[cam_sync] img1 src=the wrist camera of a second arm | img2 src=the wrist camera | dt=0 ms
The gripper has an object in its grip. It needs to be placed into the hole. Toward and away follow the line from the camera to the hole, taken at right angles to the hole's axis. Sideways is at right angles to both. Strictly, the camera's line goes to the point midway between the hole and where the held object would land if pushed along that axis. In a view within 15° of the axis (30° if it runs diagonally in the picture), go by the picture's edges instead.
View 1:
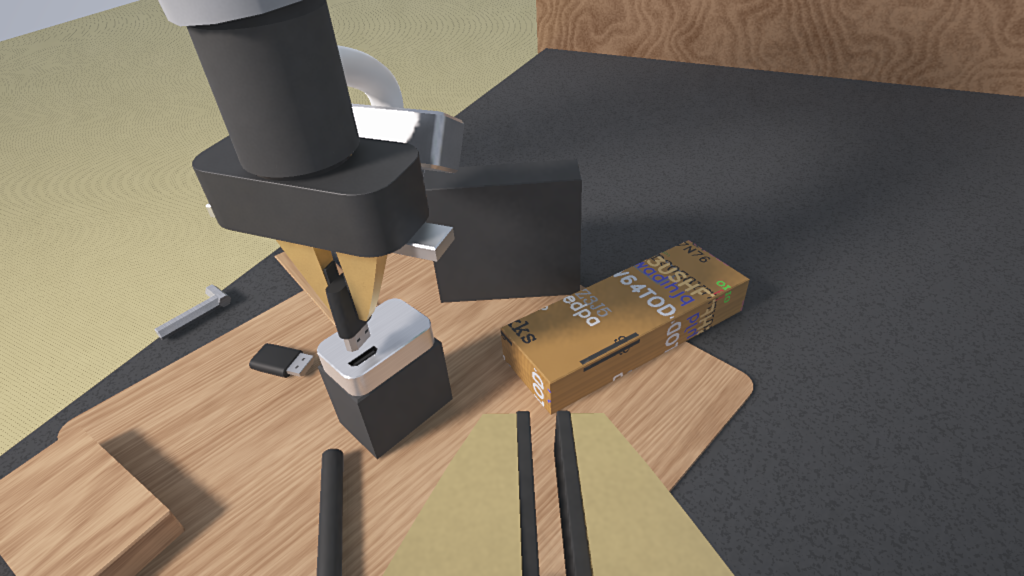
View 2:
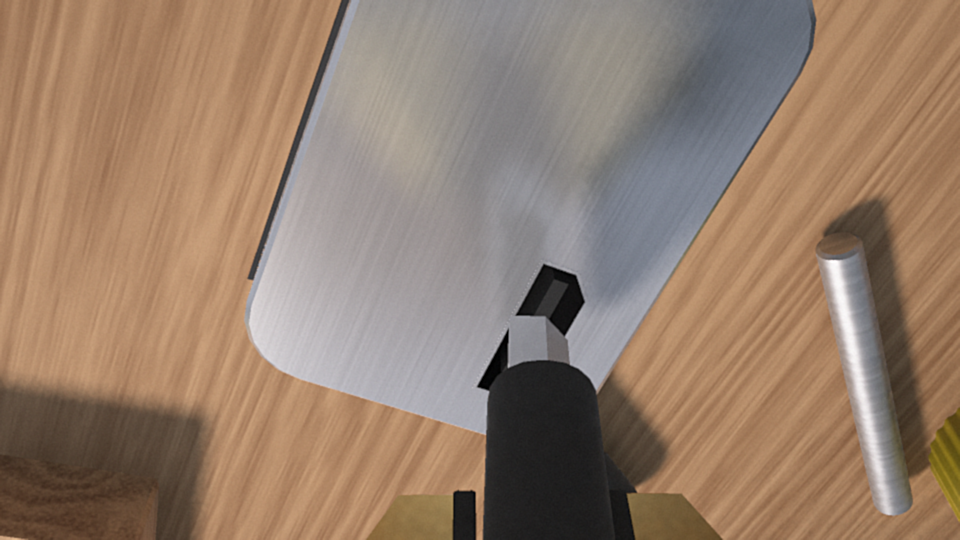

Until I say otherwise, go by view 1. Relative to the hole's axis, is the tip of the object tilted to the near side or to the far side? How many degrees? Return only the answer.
near side, 5 degrees

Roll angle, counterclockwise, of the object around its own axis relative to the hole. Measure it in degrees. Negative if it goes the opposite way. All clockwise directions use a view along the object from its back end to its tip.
+22

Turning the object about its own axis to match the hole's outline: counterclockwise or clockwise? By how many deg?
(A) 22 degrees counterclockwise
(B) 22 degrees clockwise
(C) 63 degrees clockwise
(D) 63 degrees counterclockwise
B
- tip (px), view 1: (360, 342)
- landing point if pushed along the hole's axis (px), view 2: (530, 326)

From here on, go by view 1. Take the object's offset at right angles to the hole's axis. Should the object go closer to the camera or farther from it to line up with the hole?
Closer

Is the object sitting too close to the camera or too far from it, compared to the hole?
Too far
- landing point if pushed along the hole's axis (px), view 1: (364, 355)
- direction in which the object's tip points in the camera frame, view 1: [0.08, 0.82, 0.56]
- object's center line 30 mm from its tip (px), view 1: (344, 286)
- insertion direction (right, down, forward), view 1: [0.07, 0.77, 0.63]

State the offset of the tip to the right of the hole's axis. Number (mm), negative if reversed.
+0.5
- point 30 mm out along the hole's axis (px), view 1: (348, 307)
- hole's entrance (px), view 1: (364, 356)
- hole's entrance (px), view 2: (534, 336)

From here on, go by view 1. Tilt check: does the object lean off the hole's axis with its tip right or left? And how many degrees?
left, 1 degree
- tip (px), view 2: (536, 389)
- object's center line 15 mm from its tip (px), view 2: (541, 527)
